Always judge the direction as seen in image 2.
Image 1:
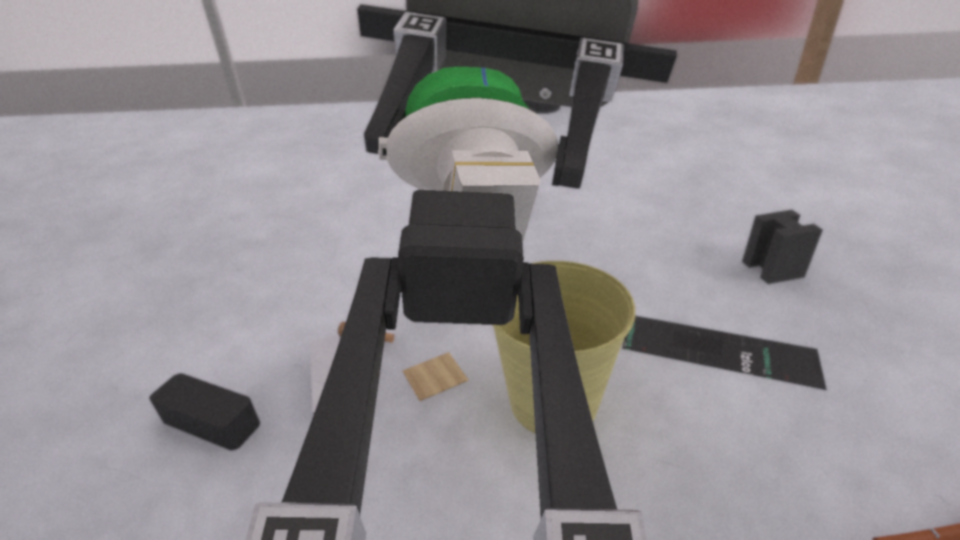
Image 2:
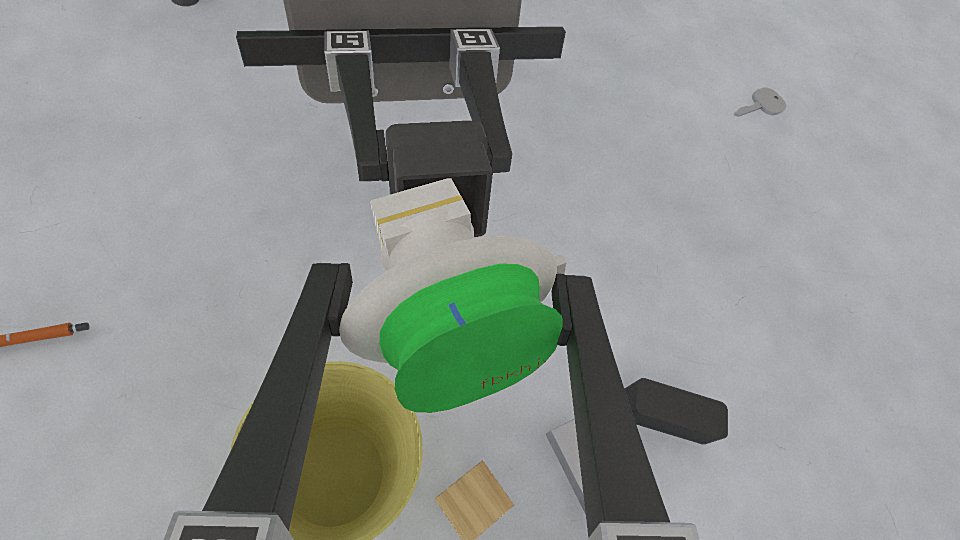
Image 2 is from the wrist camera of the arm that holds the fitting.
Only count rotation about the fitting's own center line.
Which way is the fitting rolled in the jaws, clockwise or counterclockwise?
Counterclockwise

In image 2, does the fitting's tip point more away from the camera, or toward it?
Away

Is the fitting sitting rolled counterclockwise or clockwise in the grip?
Counterclockwise

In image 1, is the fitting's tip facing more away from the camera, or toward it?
Toward
